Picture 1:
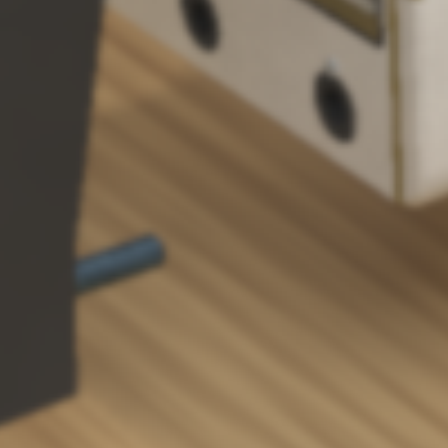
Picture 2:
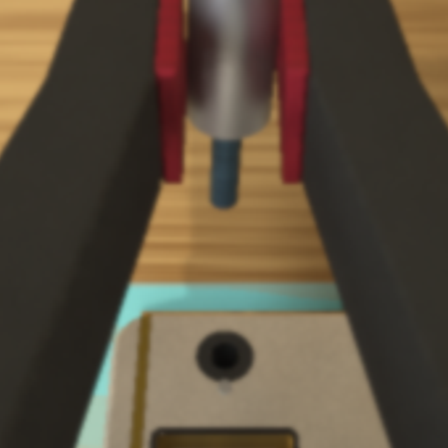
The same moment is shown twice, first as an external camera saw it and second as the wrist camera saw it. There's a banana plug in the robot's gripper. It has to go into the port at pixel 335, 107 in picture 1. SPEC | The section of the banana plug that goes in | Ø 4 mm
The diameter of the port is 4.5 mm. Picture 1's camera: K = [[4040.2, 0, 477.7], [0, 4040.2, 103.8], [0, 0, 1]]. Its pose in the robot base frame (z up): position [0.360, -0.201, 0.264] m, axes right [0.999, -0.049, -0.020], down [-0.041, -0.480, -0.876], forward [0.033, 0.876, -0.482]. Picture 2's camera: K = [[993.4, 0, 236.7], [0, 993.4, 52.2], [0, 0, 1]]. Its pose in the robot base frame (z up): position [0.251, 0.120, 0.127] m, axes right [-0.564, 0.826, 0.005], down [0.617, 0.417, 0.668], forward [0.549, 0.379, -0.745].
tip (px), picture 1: [159, 249]
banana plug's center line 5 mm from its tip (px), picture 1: [119, 263]
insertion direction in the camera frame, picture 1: [0.81, -0.30, 0.51]
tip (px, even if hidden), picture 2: [223, 201]
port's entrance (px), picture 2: [224, 356]
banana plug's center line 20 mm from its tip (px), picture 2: [229, 96]
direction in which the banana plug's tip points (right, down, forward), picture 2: [-0.05, 0.74, 0.67]
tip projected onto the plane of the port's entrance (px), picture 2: [222, 301]
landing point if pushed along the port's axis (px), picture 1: [339, 181]
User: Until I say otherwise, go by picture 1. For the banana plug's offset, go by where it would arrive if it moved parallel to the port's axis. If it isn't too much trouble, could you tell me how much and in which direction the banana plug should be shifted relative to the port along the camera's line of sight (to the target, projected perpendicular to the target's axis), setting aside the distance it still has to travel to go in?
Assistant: 5 mm toward the camera
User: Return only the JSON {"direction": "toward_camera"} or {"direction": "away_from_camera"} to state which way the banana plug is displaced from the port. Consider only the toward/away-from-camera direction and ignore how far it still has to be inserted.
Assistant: {"direction": "away_from_camera"}
